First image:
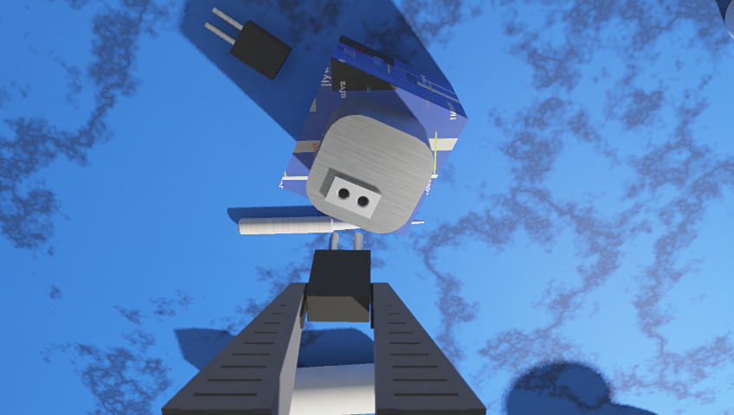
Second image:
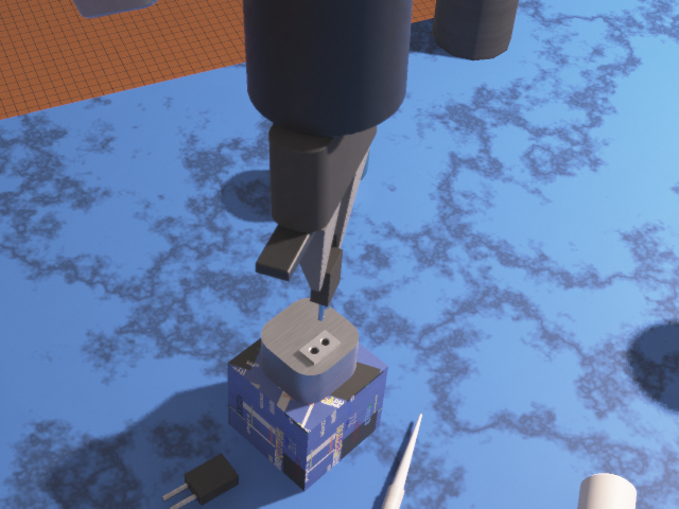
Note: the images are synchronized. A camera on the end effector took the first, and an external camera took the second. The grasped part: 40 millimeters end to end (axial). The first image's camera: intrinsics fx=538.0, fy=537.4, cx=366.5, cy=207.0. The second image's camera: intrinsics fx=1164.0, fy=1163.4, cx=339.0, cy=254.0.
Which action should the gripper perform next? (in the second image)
Twist the grasped part 24° clockwise, as seen from its tail end. Shift the grasped part 0.6 mm to the left and 1.2 mm further from the camera. Then push it straight in.
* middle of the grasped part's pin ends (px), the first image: [346, 236]
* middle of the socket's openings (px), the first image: [353, 197]
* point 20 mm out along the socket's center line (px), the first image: [350, 222]
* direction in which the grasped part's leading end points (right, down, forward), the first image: [0.02, -0.45, 0.89]
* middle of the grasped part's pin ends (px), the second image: [323, 312]
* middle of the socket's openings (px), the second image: [319, 346]
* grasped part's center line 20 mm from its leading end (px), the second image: [325, 286]
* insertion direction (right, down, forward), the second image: [-0.06, 0.67, 0.74]
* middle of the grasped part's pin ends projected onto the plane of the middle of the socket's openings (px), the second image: [320, 347]
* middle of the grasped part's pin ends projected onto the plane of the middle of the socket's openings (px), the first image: [350, 200]
